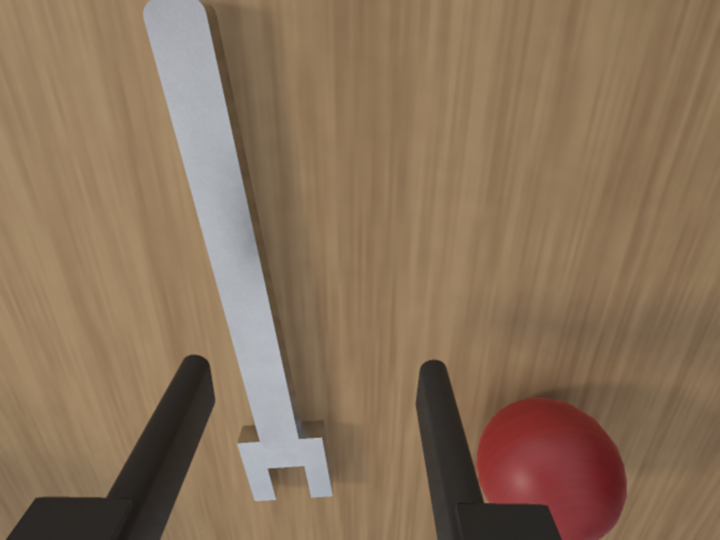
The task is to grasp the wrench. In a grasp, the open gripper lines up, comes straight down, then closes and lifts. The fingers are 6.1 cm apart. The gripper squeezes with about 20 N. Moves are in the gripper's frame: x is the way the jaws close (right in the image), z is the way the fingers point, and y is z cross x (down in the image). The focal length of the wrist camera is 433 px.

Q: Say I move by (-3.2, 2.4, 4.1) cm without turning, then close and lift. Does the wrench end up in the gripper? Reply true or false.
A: false

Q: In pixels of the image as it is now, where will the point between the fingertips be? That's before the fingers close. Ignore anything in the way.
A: (248, 356)
